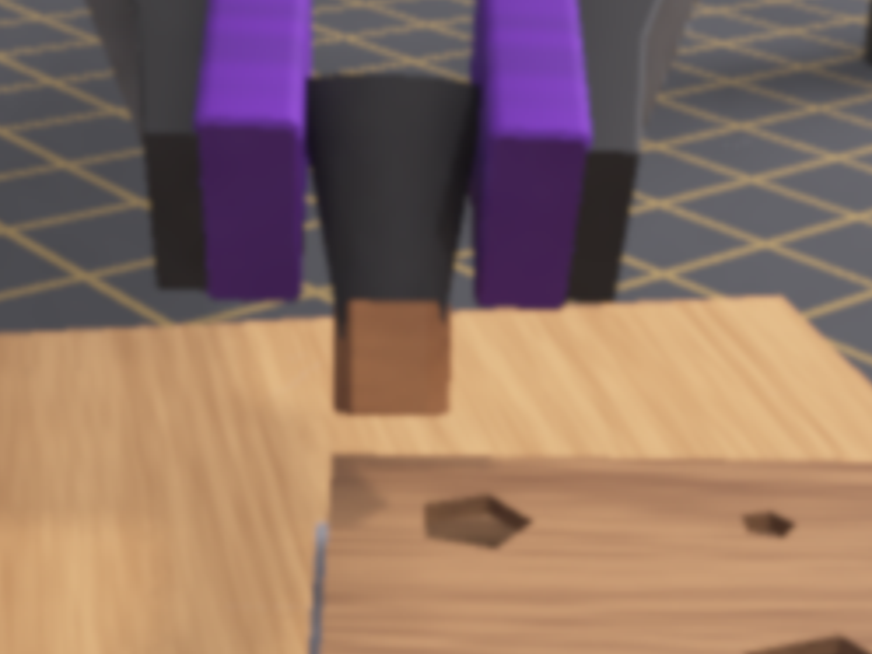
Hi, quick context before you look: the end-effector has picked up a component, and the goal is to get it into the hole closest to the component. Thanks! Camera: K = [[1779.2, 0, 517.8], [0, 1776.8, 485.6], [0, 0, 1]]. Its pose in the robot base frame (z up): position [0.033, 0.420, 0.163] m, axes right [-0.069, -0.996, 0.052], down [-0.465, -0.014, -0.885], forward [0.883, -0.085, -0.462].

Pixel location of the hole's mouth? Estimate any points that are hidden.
[473, 520]
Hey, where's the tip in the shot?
[391, 415]
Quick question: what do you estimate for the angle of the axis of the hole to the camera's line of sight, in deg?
61°
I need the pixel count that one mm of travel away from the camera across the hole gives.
5.2
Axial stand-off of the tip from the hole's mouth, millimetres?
12.6 mm
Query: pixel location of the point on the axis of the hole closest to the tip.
[479, 395]
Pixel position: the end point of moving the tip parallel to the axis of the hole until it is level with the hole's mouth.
[388, 542]
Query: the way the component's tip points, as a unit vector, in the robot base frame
[-0.41, -0.01, -0.91]
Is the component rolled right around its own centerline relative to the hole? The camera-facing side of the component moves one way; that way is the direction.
Yes
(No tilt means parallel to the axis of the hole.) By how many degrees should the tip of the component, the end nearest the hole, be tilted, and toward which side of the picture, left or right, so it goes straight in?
2° to the left
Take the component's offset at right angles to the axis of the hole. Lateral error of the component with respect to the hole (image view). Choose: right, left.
Left
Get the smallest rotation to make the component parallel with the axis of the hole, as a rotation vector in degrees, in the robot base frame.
[1, -24, 0]
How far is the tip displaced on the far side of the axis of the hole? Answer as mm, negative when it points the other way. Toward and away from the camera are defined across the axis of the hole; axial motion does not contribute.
-4.6
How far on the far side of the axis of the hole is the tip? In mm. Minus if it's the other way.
-4.6
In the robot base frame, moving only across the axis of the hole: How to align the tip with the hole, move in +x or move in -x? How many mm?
+x, 4.3 mm
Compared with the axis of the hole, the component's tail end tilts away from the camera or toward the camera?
Away
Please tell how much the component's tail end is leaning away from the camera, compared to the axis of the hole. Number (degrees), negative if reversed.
+24
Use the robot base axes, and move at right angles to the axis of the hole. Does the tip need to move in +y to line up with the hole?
No
